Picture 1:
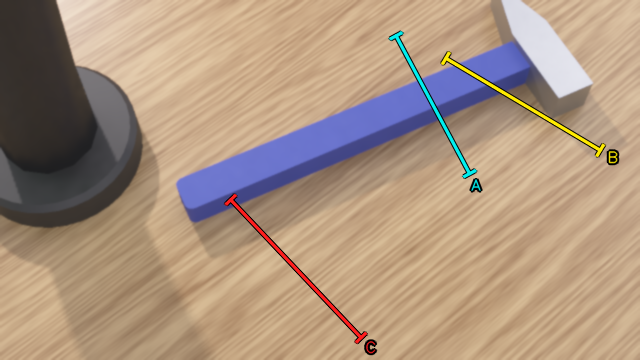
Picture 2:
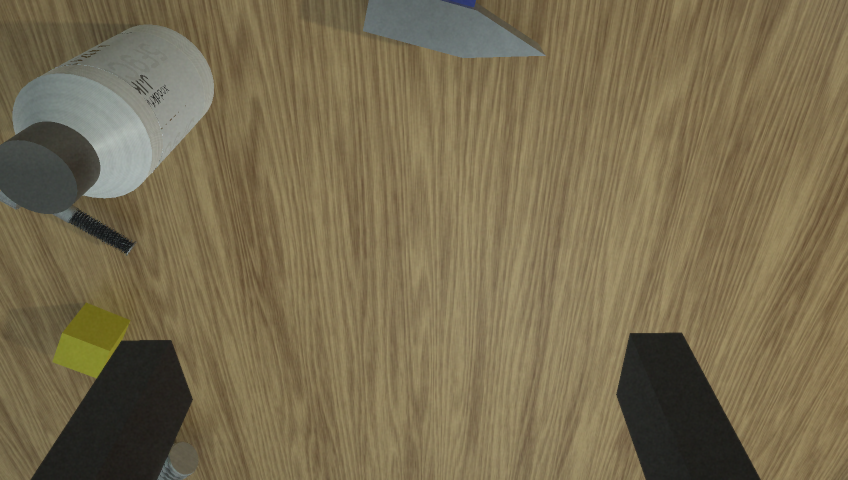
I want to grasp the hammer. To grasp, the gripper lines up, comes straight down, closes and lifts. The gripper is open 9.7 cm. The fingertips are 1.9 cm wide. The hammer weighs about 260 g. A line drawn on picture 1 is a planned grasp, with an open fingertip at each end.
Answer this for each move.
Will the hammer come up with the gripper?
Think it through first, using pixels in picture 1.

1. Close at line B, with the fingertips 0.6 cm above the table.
Open fingertips: (445, 58) and (600, 150)
Way in: clear.
The fingers overlap it by 1.5 cm from their tips.
Width at the pads: 1.8 cm
Once gripped, the pads press on it head-on.
Weight: about 260 g
Center of mass: (514, 66), 1.4 cm horizontally from the middle of where it's gripped
The pads can hold that.
Answer: Yes
